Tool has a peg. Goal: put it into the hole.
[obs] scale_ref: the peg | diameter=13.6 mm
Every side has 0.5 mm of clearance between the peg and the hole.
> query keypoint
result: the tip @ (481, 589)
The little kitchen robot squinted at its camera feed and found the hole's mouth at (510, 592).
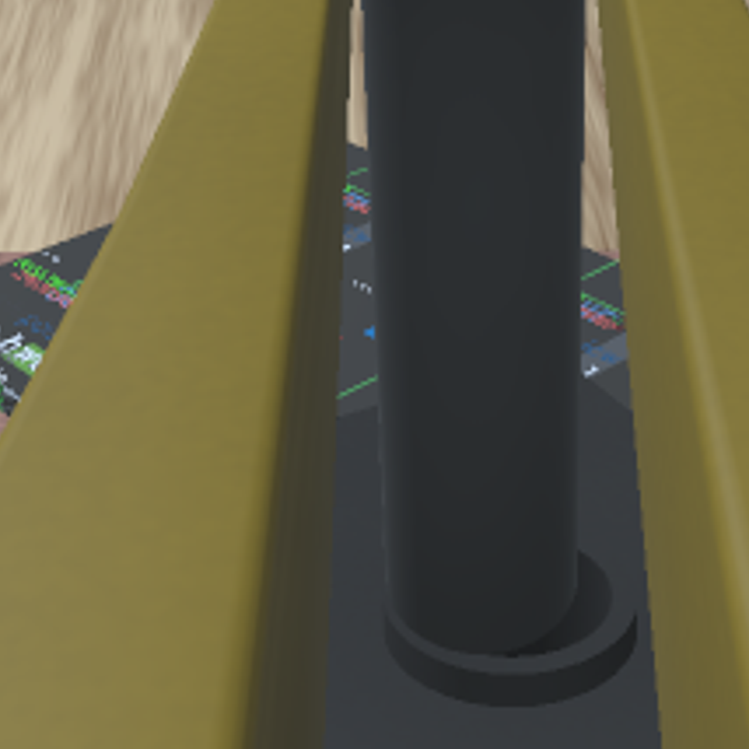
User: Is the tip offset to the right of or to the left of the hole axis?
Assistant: Left

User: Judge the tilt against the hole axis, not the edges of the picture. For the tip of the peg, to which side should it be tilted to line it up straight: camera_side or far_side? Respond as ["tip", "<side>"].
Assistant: ["tip", "camera_side"]

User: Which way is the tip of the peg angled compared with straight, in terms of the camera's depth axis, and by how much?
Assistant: Away from the camera, 14°

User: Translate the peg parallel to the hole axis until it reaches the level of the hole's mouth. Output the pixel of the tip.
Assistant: (481, 607)

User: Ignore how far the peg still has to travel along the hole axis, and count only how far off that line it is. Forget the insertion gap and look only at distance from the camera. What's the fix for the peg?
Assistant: Move it away from the camera.

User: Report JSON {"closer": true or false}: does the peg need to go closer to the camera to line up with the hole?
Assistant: {"closer": false}

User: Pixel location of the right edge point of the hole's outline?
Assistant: (612, 593)

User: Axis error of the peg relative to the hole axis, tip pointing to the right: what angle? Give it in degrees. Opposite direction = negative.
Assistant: 0

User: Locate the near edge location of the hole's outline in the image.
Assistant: (511, 657)

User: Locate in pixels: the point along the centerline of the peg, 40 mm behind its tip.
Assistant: (475, 139)
